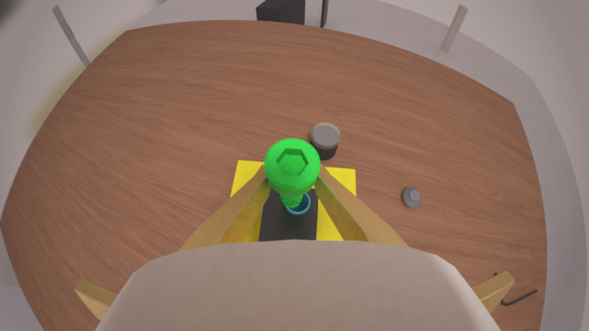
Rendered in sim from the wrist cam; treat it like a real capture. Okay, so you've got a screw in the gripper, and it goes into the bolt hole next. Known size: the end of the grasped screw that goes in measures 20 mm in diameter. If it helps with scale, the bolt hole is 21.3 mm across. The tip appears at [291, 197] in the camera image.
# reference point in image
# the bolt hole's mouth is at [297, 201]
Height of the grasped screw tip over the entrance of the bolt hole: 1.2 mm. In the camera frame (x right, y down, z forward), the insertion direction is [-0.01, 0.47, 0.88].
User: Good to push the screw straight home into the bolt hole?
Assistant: No. Tilt the screw's top 7° away from the viewer, pivoting on its tip. Move the screw 0.0061 m to the right and 0.0027 m toward the viewer. Then guide it straight in.
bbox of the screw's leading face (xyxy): [281, 188, 300, 207]
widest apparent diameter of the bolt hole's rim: 22 px
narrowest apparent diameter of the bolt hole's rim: 21 px
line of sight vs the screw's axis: 12°
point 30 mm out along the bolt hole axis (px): [298, 189]
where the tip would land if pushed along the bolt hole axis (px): [291, 198]
